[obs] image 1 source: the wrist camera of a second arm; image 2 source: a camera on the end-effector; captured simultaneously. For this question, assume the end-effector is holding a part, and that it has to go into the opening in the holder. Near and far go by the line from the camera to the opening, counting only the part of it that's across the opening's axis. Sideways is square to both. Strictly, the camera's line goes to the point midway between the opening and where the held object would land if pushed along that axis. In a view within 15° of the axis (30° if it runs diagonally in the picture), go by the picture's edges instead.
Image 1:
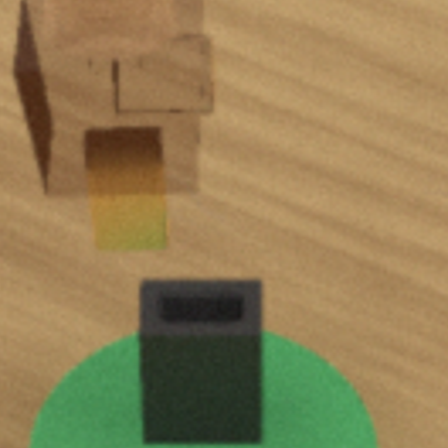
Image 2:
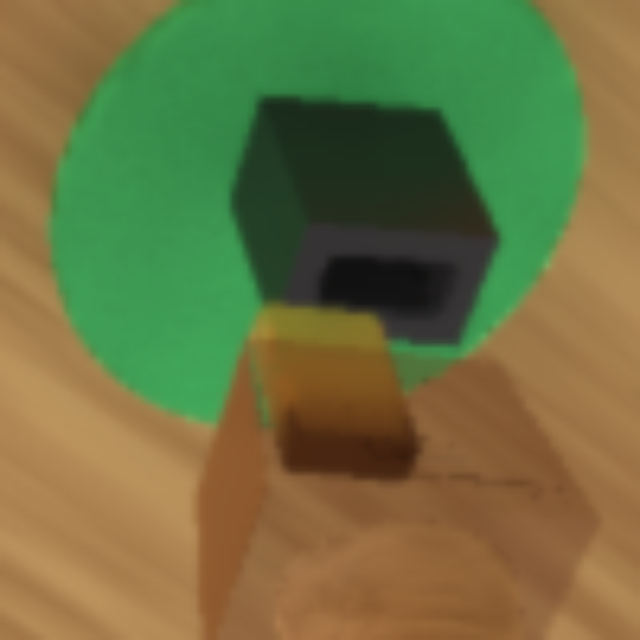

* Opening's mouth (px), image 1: (200, 306)
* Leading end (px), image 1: (132, 241)
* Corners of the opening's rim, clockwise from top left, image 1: (161, 294), (240, 294), (240, 319), (160, 319)
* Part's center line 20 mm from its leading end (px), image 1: (118, 98)
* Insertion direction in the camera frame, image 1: [0.03, 0.75, 0.66]
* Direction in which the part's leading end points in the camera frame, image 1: [0.07, 0.76, 0.64]
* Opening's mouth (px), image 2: (384, 286)
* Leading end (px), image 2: (313, 328)
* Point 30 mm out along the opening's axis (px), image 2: (491, 555)
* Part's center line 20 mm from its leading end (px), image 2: (365, 505)
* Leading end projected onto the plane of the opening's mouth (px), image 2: (288, 259)
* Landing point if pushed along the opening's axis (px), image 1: (135, 296)

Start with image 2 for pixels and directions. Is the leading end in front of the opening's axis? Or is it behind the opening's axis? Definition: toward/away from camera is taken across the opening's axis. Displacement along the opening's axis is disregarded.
In front

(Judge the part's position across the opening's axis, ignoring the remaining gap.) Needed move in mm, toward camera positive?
-5 mm

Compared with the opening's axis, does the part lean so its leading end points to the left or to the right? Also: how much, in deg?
1.3° right

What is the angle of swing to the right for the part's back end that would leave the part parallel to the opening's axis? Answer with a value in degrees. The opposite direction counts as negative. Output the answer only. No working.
1.3

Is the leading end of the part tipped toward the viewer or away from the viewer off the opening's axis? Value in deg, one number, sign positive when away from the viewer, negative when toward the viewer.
2.5

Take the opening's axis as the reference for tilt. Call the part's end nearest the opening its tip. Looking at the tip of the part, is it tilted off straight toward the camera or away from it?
Away

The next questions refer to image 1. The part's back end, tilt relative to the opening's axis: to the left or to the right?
Left

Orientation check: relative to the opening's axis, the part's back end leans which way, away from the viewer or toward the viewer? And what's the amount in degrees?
1.5° away

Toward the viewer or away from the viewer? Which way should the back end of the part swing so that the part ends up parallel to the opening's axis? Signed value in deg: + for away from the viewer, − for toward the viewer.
-1.5
